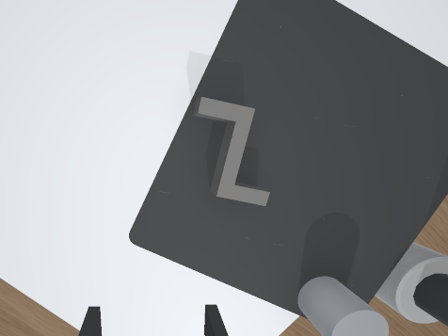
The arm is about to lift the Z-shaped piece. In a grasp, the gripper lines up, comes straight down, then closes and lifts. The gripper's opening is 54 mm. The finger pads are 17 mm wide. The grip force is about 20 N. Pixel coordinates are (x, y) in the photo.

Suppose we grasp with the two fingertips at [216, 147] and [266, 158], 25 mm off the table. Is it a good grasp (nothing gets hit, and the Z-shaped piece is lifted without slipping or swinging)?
Yes
